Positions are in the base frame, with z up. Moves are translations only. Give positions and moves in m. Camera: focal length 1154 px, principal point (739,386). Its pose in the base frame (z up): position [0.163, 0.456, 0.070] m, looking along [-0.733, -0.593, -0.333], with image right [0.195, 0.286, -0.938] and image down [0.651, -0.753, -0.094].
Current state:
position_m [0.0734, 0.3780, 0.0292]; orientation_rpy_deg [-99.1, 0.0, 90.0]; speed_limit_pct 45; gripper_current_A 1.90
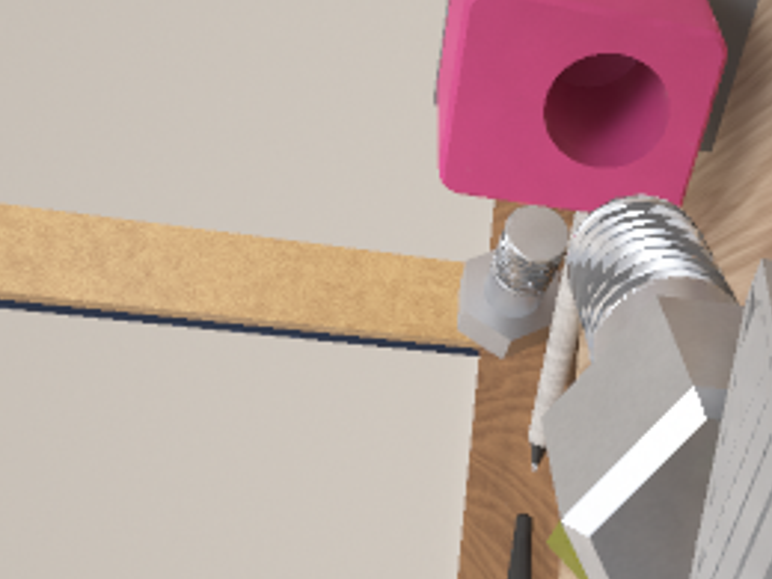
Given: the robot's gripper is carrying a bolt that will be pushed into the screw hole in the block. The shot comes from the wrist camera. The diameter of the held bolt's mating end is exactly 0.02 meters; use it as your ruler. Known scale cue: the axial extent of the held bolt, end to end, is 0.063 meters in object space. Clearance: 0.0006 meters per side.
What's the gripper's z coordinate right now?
0.0292 m
